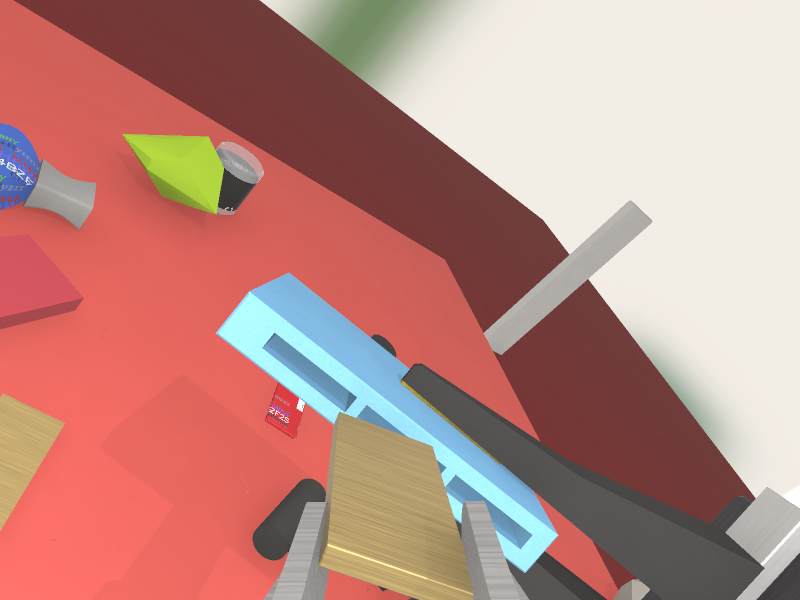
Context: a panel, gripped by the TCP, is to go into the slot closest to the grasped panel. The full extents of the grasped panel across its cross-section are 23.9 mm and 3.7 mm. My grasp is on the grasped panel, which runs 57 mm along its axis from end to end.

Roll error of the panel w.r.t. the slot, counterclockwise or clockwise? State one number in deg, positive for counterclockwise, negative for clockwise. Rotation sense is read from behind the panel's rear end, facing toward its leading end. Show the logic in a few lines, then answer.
Across its leading end, its midline runs from (336, 418) to (429, 452)
Matched to the slot, that would run from (343, 405) to (421, 464)
So it's rolled about 17° counterclockwise
So: 17

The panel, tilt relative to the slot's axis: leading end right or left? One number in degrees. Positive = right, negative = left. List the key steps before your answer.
Leading end at (383, 435)
50 mm back along its center line: (396, 555)
If it were straight, that would be at (383, 543)
The difference has a component of 12.6 px right
At about 6.4 px/mm, that's 12.6 / 6.4 = 2.0 mm
Its rear end leans asin(2.0 / 50) = 2° that way, so its leading end points left
So: -2

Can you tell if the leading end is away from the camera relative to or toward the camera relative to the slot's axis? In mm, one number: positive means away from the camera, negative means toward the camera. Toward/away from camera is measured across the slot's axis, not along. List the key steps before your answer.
Leading end at (383, 435), slot at (400, 443)
Gap along the axis ≈ 2.1 mm
Pushed straight in, it lands at (383, 432)
Its miss has a component of 12.0 px toward the camera
Scale that way ≈ 4.01 px/mm
Offset = 12.0 / 4.01 = 3.0 mm
So: -3.0

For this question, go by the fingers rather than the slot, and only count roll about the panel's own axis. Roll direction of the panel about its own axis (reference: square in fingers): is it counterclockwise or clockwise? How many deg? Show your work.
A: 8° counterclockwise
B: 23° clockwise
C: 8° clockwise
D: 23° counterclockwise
Across its leading end, its midline runs from (336, 418) to (429, 452)
Square in the fingers, that would run from (332, 436) to (433, 434)
So it's rolled about 23° clockwise
So: B

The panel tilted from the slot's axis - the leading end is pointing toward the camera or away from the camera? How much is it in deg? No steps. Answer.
2° toward

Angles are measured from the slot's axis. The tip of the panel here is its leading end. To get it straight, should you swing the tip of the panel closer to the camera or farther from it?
farther
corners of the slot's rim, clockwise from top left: (366, 404), (446, 467), (434, 482), (354, 419)
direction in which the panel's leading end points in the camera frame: [-0.07, -0.16, 0.99]
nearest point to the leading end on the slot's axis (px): (400, 447)
